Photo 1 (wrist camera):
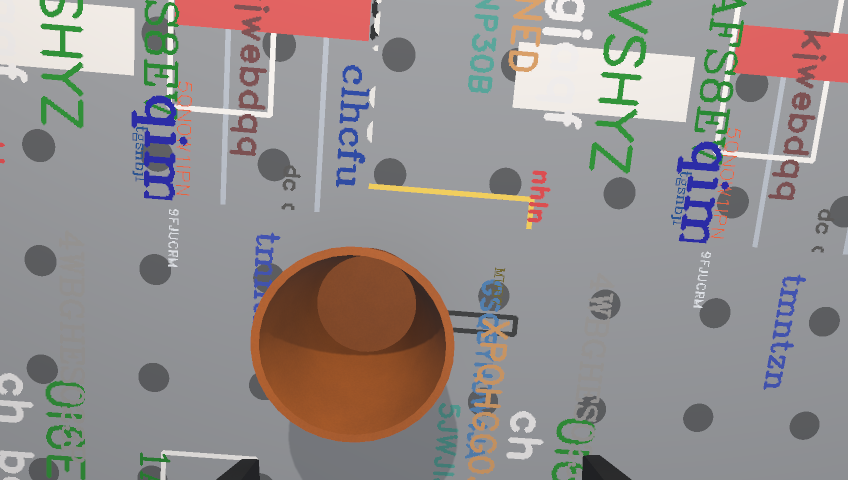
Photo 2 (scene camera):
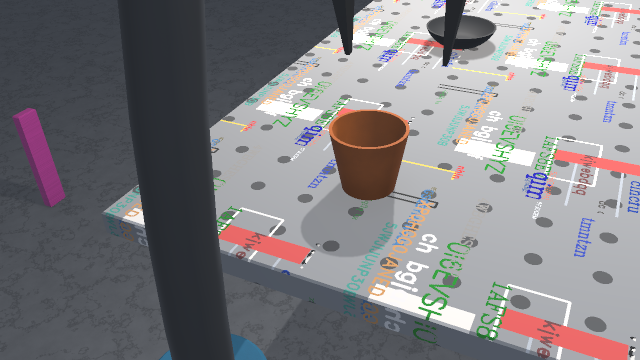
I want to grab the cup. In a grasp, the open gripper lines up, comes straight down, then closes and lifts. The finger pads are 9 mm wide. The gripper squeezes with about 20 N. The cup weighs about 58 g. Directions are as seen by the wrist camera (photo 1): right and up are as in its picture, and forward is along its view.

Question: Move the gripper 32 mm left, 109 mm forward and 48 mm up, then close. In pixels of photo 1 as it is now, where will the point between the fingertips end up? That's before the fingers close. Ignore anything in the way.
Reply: (352, 273)

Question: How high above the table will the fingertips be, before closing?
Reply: 38 mm

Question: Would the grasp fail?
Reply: No.

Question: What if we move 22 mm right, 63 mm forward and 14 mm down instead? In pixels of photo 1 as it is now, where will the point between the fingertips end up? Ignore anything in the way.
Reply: (478, 444)
